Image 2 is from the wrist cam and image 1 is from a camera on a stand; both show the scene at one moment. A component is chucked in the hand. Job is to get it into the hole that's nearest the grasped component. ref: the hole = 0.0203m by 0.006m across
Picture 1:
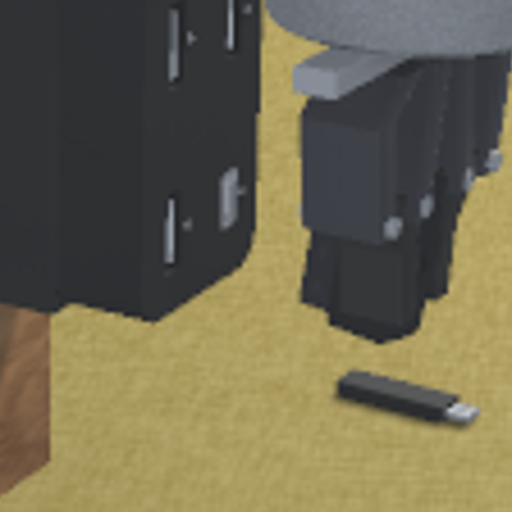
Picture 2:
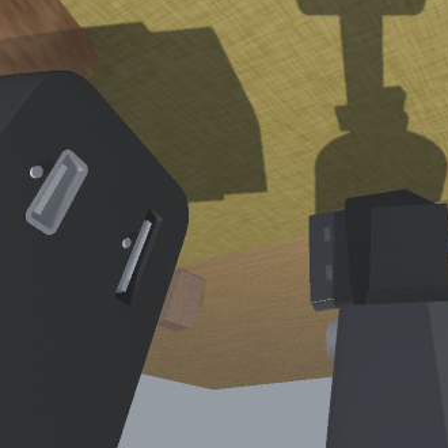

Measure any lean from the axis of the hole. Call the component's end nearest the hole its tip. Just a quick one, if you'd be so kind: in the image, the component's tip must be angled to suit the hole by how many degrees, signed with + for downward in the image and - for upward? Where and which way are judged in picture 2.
-6°

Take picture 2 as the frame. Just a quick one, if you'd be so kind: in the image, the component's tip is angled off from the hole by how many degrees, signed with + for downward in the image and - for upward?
+6°

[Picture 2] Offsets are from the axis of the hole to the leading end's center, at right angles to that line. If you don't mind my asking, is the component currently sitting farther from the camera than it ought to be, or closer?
farther

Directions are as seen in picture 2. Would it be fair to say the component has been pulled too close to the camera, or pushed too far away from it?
pushed

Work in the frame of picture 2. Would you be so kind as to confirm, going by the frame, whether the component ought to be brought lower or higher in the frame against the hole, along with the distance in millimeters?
Higher, 3.3 mm

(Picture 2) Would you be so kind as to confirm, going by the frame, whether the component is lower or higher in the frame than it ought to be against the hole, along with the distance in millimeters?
Lower, 3.3 mm

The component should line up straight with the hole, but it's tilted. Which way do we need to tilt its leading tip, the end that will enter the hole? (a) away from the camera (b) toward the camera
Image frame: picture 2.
a

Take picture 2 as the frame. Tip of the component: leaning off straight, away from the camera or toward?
Toward

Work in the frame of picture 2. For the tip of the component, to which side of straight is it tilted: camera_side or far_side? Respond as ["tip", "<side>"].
["tip", "camera_side"]
